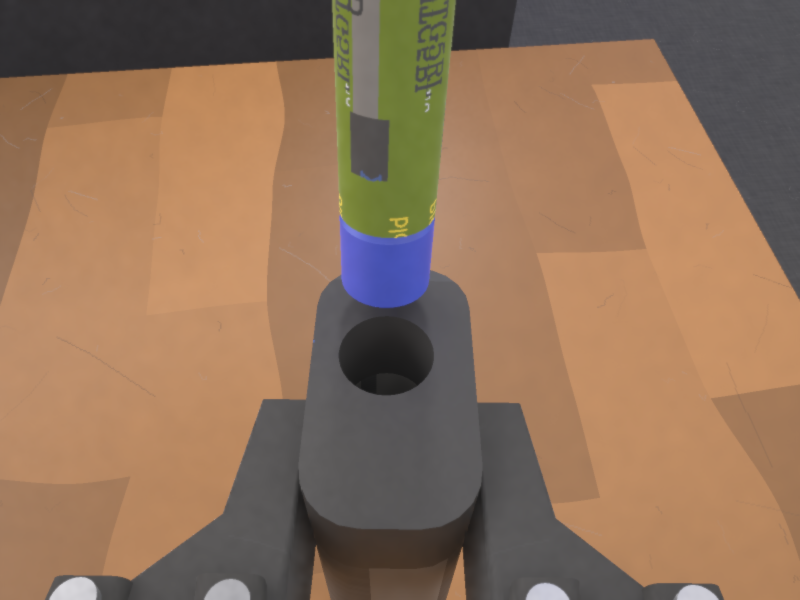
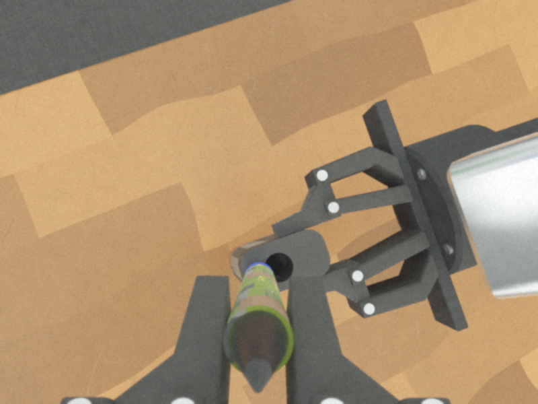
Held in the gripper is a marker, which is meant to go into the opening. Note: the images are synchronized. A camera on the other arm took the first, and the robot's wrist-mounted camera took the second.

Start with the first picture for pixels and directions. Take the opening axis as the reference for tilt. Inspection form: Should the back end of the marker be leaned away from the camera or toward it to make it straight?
The back end should be leaned 8° toward the camera.

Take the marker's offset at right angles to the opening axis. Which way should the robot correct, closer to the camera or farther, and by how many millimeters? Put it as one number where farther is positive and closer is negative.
-10 mm

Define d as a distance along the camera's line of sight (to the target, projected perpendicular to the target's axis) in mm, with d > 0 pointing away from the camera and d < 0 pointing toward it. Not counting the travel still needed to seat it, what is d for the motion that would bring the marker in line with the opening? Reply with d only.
-10

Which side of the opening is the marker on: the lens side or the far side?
the far side
